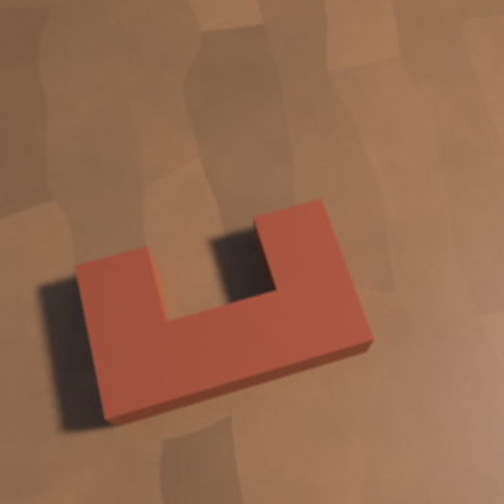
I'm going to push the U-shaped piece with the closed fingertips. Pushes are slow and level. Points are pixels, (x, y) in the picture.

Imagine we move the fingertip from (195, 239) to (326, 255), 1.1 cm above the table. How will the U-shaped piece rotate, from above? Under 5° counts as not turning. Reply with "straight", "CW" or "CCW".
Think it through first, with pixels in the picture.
In the picture, it goes mostly right.
The center of mass is at (225, 319).
The push's line passes above the center of mass.
Pushing right, above the center of mass, turns it clockwise.
Answer: CW
